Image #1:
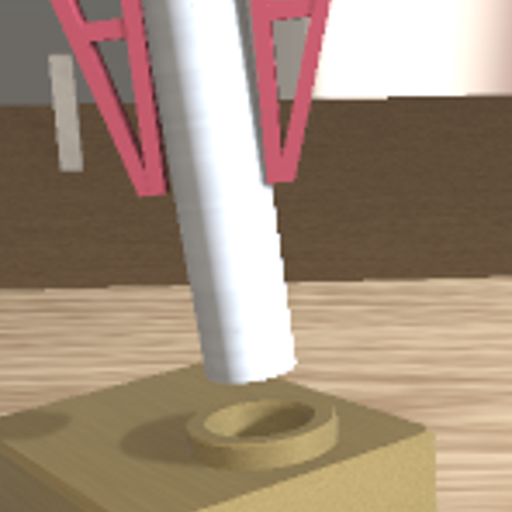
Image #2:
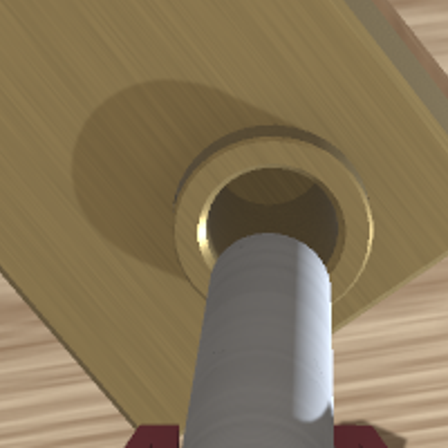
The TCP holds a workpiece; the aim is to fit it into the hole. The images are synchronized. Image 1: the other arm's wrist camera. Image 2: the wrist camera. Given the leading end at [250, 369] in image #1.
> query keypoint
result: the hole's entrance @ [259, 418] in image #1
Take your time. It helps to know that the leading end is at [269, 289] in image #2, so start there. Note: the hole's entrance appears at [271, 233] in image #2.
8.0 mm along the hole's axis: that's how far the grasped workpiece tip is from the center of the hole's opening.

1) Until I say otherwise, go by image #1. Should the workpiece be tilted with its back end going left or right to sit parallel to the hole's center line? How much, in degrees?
right, 2.8°
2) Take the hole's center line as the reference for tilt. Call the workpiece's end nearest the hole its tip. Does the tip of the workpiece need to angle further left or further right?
Further left
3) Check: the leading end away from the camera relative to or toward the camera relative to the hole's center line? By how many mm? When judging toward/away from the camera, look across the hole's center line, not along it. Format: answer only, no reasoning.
toward, 2.4 mm
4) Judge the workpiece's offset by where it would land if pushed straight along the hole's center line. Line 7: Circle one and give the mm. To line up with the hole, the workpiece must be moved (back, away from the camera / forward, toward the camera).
Back, away from the camera, 2.4 mm
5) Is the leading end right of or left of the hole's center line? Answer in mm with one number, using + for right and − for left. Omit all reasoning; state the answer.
-0.6
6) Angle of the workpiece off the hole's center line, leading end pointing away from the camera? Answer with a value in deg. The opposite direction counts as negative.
-0.7
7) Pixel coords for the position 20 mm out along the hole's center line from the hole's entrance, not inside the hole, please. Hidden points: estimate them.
[245, 279]
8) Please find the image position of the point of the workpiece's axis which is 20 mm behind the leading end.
[227, 222]
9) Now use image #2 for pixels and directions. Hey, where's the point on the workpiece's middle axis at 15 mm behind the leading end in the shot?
[264, 367]
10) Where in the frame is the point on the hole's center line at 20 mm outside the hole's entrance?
[275, 327]
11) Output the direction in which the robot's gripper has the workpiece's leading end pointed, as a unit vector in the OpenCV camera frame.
[0.08, -0.20, 0.98]
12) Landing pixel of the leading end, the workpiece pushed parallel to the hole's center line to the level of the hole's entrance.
[268, 253]
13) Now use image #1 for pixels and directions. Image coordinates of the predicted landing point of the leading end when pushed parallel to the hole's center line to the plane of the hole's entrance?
[256, 423]
